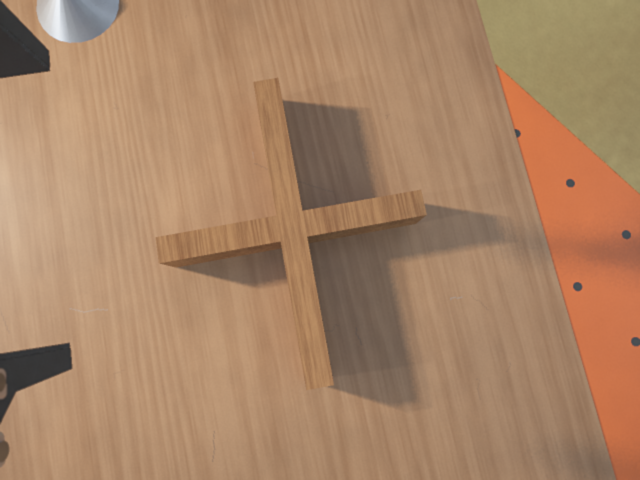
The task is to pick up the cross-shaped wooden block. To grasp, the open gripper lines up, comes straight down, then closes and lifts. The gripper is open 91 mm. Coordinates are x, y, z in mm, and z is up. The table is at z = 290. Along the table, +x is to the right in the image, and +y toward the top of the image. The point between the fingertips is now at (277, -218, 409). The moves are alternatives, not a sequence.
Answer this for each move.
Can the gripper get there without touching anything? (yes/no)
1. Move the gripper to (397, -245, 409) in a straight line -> yes
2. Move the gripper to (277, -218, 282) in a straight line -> no
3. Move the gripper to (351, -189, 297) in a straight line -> no
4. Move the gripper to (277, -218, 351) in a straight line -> yes
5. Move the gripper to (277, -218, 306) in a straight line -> yes
